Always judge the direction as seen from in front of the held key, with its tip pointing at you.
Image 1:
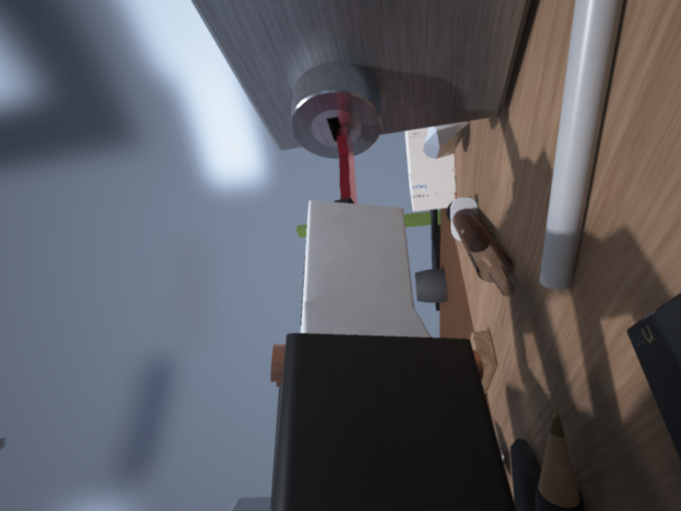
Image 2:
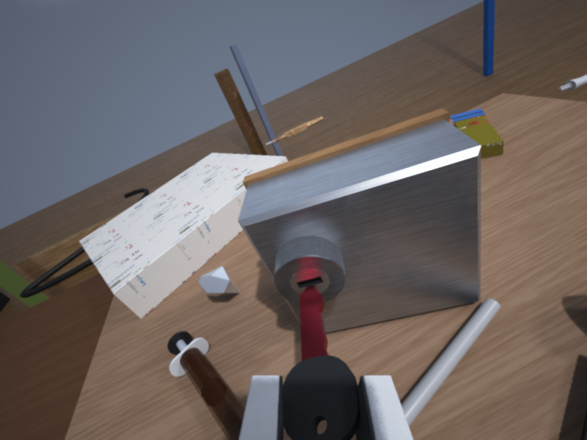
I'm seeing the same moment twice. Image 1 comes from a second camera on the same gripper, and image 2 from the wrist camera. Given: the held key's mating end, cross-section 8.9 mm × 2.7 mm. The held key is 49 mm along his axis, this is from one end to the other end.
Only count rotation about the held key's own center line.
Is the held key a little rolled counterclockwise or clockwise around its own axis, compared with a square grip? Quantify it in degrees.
24° clockwise
